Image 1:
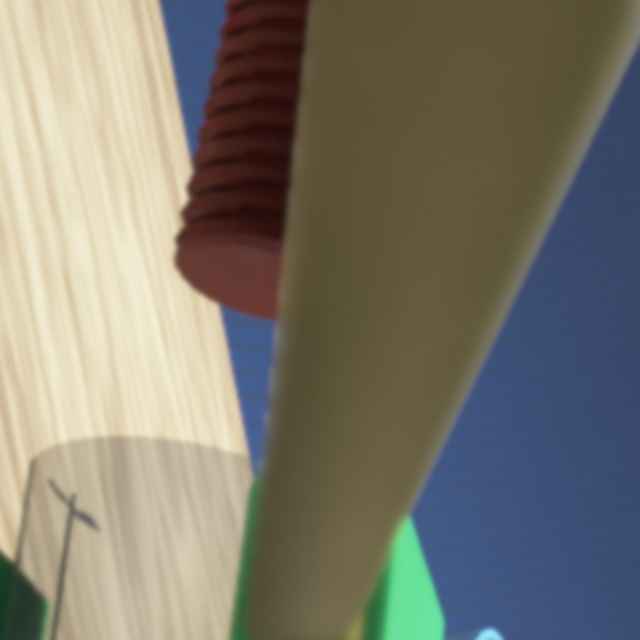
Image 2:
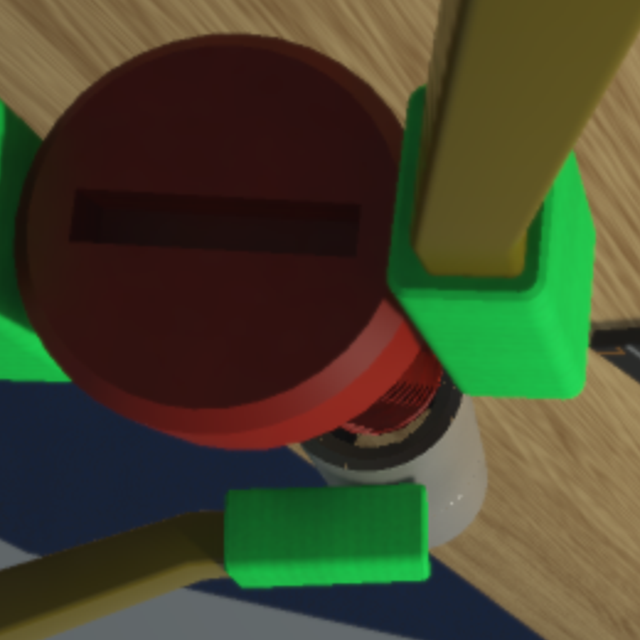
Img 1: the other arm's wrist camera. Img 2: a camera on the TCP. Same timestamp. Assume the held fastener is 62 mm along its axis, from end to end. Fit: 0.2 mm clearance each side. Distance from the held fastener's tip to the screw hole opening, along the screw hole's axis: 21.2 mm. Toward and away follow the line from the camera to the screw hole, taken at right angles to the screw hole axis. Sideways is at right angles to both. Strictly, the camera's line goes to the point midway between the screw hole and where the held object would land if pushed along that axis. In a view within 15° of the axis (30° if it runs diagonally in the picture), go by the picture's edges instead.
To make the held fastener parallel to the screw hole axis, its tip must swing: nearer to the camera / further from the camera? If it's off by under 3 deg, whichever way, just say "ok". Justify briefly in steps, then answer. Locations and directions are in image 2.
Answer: Tip at (374,366)
50 mm back along its center line: (259,262)
If it were straight, that would be at (301,196)
The difference has a component of 43.2 px nearer to the camera
At about 11.53 px/mm, that's 43.2 / 11.53 = 3.7 mm
Its rear end leans asin(3.7 / 50) = 4° that way, so its tip points further from the camera
Answer: nearer
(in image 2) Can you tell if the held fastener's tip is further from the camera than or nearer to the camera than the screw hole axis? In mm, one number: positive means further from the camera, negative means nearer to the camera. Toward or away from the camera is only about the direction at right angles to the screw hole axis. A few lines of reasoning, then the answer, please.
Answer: Image 2: tip at (374,366), screw hole at (370,379)
Image 1: tip at (259,285), screw hole at (174,495)
Let g be the gap along the axis, d the offset away from image 2's camera, and s the offset to the right in image 2
s ≈ 1.0 mm
In image 2 it looks 1.2 mm out along the axis: 0.29 g + 0.96 d - 0.01 s = 1.2
In image 1 it looks 19.3 mm out along the axis: 0.93 g + 0.02 d - 0.36 s = 19.3
Solving: g = 21.3 mm, d = -5.2 mm
Answer: -5.2
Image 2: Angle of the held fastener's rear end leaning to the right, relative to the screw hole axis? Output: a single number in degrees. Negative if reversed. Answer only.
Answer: -6
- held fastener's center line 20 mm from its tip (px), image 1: (301,81)
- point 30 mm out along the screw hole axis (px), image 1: (212,178)
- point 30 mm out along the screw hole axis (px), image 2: (337,305)
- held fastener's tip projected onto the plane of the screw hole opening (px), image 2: (394,413)
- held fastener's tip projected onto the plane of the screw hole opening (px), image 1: (235,510)
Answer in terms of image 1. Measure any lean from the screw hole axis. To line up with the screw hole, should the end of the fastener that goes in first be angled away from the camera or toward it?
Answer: toward
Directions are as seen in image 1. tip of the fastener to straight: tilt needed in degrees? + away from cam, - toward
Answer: -6°
